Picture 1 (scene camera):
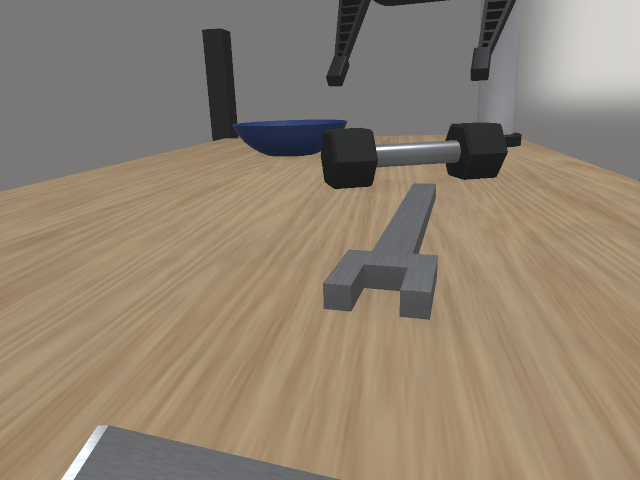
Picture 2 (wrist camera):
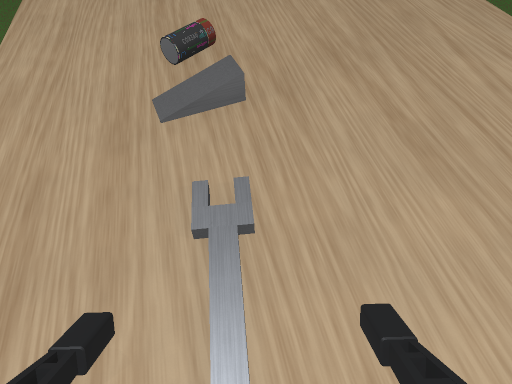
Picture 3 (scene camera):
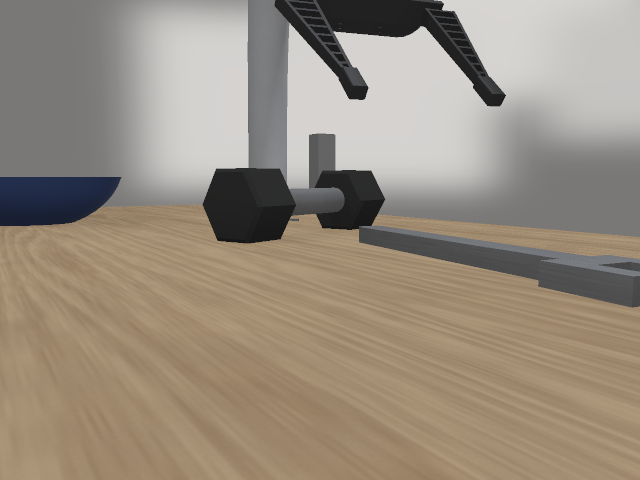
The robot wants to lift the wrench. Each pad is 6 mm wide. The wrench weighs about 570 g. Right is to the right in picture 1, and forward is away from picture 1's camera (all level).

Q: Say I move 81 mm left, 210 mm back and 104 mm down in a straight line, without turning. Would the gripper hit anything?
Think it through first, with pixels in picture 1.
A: Path of the gripper's tip: (402, 78) to (246, 416)
Height above the table: 100 mm to -4 mm
After 232 mm, a finger hits the table at (404, 400).
Answer: Yes
